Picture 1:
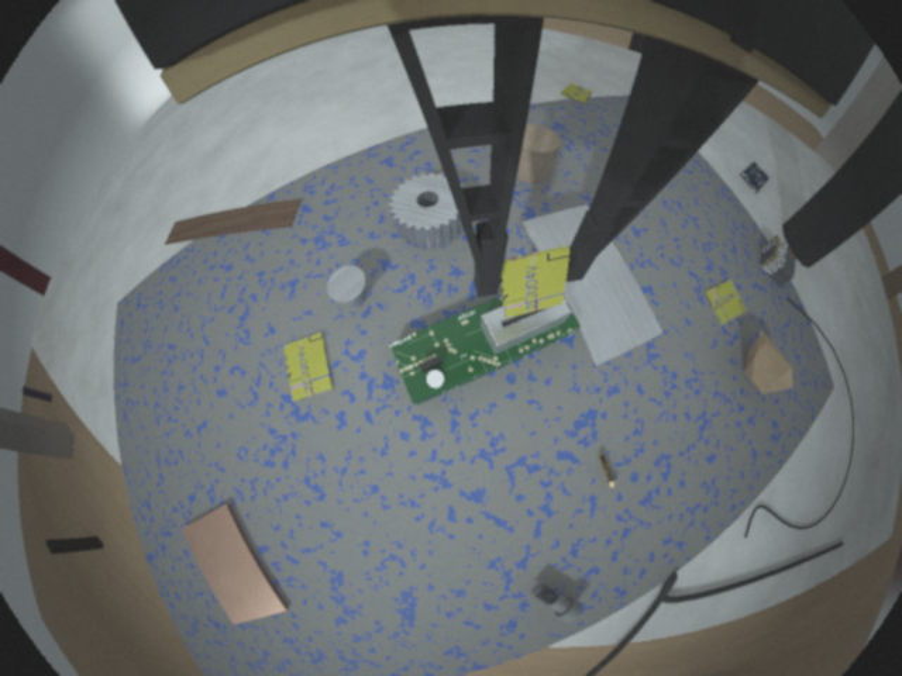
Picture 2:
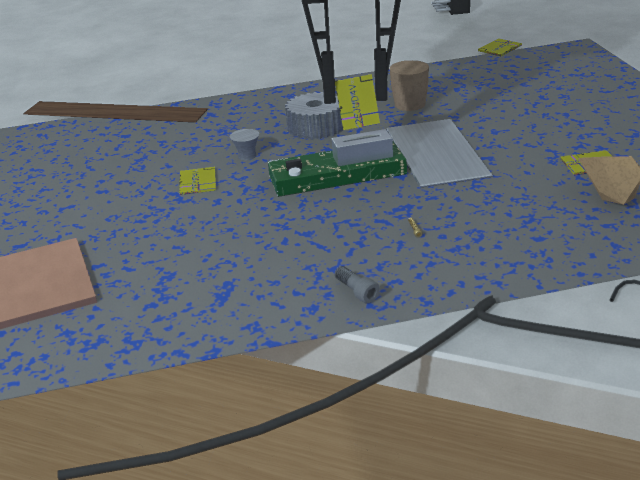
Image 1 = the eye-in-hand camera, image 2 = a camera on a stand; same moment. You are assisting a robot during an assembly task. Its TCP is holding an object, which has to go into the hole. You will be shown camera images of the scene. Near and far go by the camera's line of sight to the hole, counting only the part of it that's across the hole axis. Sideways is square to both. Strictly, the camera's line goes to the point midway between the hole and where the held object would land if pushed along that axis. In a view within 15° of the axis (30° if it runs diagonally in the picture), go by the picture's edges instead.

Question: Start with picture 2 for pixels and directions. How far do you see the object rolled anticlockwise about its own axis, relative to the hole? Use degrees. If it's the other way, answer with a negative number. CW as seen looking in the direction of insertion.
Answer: -13

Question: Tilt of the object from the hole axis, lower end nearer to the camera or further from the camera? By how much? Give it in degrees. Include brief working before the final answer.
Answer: If it were straight, the object would be seen about 66° from end-on
It's seen about 78° from end-on
Its top leans 78 - 66 = 12° further from the camera, so its lower end points nearer to the camera
Answer: nearer, 12 degrees

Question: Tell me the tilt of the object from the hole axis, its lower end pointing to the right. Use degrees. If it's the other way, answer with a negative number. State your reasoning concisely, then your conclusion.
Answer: Lower end at (361, 126)
30 mm back along its center line: (353, 80)
If it were straight, that would be at (359, 82)
The difference has a component of 5.6 px to the left
At about 1.59 px/mm, that's 5.6 / 1.59 = 3.5 mm
Its top leans asin(3.5 / 30) = 7° that way, so its lower end points to the right
Answer: 7

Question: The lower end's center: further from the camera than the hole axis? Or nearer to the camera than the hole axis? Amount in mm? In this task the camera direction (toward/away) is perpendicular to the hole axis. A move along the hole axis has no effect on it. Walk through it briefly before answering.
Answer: Picture 2: lower end at (361, 126), hole at (361, 137)
Picture 1: lower end at (533, 309), hole at (528, 313)
Let g be the gap along the axis, d the offset away from picture 2's camera, and s the offset to the right in picture 2
s ≈ 0.4 mm
In picture 2 it looks 7.1 mm out along the axis: 0.91 g + 0.43 d = 7.1
In picture 1 it looks 1.4 mm across the axis (right is positive): -0.6 d + 0.8 s = 1.4
Solving: g = 8.7 mm, d = -1.8 mm
Answer: nearer, 1.8 mm
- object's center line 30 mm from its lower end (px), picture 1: (534, 258)
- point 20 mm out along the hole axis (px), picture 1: (537, 293)
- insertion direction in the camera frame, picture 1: [0.05, 0.30, 0.95]
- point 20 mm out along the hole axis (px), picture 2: (360, 109)
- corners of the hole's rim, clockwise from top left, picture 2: (343, 140), (379, 133), (380, 135), (344, 141)
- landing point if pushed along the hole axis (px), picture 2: (362, 139)
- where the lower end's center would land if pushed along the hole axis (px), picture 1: (530, 317)

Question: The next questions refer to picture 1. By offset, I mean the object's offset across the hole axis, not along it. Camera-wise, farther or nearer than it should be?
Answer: Nearer

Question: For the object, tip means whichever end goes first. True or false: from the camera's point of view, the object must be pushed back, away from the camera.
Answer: True
